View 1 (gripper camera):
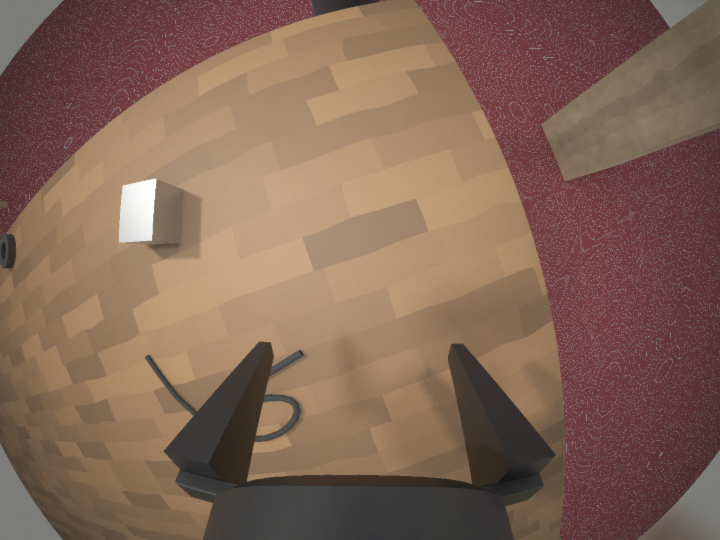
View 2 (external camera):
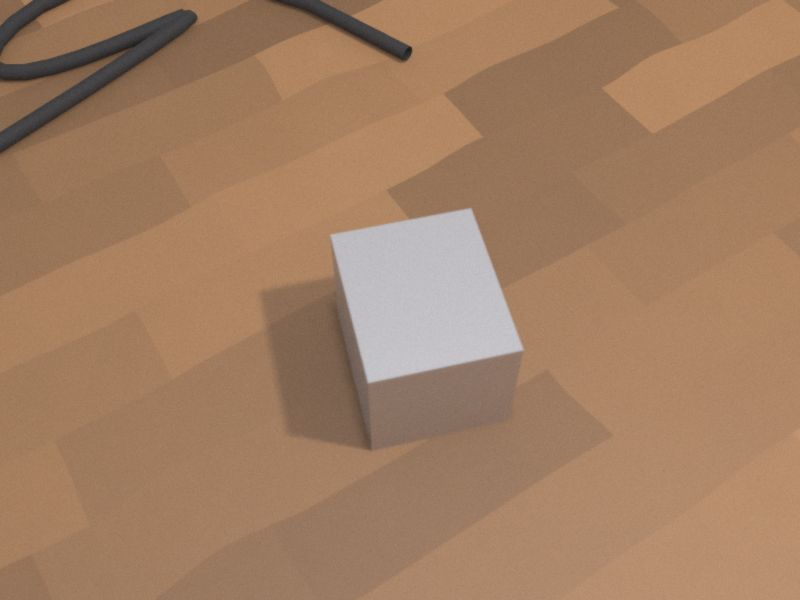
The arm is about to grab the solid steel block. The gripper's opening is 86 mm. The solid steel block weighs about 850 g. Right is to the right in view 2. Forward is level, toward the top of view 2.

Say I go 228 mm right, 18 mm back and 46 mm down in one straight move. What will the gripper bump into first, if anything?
Nothing
